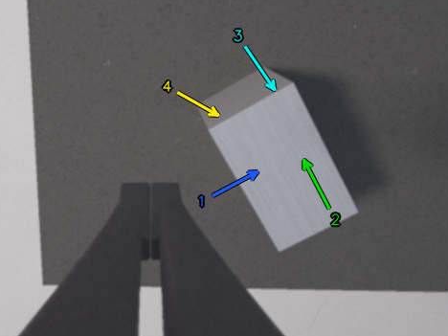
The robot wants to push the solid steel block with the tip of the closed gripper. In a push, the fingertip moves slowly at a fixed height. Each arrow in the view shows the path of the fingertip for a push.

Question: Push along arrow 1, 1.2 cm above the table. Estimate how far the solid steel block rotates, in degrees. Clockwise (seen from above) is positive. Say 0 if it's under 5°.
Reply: -26
